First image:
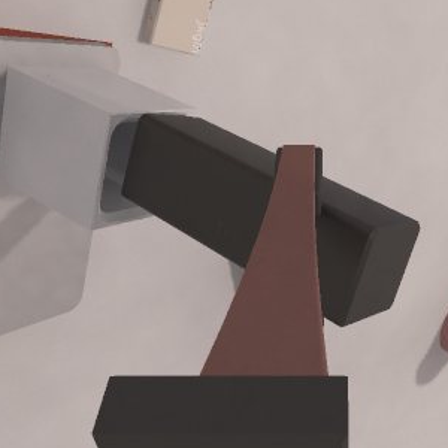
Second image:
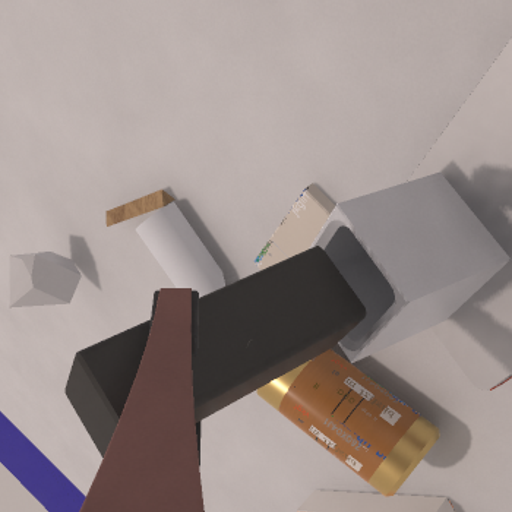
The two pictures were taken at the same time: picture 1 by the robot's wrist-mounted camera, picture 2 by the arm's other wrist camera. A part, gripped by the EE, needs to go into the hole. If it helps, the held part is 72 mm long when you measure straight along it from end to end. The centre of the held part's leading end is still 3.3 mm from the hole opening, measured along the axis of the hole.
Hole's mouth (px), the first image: (147,167)
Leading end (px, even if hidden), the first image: (161,155)
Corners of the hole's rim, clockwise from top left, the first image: (118,125), (188,120), (171,203), (103,218)
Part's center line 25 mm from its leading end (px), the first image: (228,190)
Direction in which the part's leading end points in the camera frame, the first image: [-0.79, -0.39, 0.47]
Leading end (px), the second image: (325,297)
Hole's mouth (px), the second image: (343,287)
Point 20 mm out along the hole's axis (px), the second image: (285,310)
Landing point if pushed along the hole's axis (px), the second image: (334,294)
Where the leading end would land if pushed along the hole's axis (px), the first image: (152,151)

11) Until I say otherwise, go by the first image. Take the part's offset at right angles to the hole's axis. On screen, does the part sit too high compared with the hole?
Yes

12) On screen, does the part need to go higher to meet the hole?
No

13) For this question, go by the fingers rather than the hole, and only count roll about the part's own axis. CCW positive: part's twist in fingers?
-30°

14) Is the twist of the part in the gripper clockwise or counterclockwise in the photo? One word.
clockwise

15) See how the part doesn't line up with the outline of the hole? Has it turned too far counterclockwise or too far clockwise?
clockwise

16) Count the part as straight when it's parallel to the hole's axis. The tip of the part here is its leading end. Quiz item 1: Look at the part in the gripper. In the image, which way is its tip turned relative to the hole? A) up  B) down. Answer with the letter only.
A

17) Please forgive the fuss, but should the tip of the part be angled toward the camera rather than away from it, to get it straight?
Yes

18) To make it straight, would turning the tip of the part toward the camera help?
Yes

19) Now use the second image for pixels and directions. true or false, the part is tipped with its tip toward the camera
false

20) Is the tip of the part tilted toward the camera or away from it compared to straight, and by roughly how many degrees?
Away from the camera, 2°
